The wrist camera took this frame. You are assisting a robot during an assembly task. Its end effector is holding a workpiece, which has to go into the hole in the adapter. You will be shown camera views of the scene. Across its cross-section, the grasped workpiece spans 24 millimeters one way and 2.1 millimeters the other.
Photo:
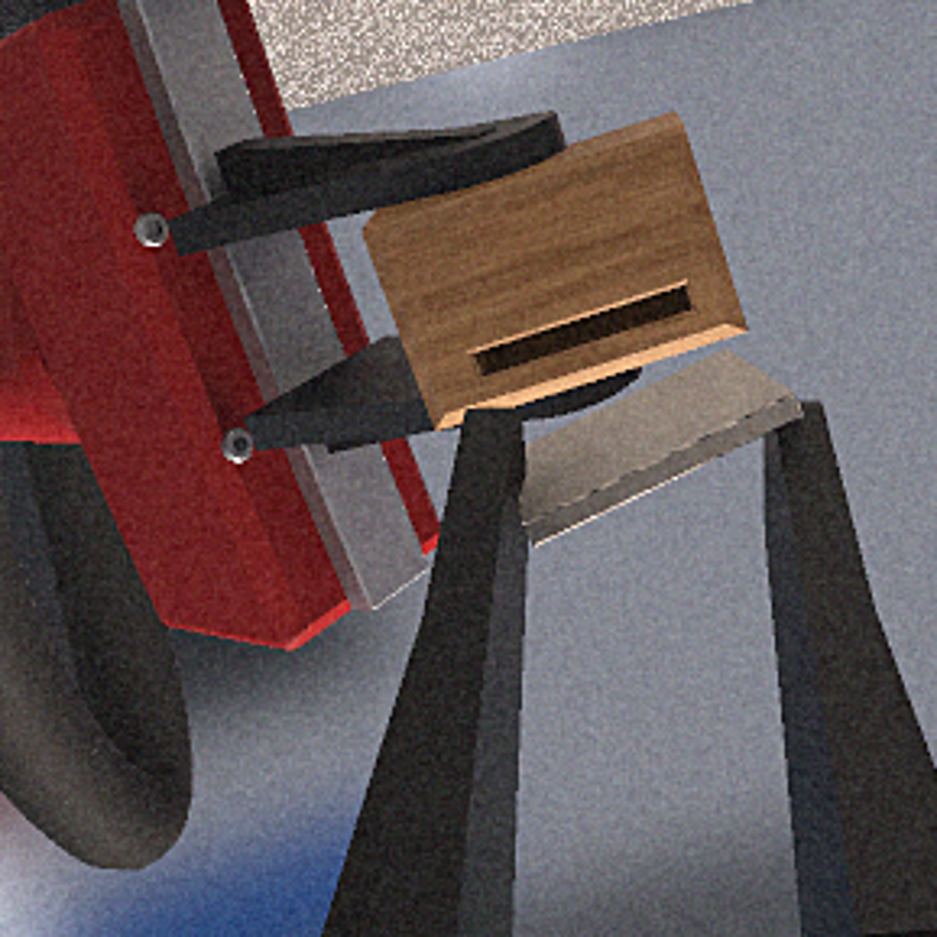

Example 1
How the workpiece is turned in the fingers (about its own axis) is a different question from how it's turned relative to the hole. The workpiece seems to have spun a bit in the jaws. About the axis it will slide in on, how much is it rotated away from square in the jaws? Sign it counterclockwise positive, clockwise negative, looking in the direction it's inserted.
24°

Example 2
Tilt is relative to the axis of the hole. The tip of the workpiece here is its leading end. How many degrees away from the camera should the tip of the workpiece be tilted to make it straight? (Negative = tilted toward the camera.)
-9°

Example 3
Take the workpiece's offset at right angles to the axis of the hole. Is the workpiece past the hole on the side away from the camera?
Yes

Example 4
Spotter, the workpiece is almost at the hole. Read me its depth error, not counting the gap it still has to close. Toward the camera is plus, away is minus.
-3.8 mm

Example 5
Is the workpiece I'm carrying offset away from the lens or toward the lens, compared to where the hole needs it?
It's offset away from the lens.

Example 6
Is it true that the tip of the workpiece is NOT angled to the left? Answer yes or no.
no

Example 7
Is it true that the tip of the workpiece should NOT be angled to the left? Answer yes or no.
yes

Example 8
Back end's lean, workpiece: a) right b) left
a

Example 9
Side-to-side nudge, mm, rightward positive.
-3.7 mm

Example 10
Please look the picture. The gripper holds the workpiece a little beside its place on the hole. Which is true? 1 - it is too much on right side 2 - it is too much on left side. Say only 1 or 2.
1

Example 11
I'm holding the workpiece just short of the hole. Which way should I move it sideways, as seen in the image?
Left.

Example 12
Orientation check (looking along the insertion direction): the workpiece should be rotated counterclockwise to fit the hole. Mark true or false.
False

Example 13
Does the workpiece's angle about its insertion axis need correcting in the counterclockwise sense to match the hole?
No.
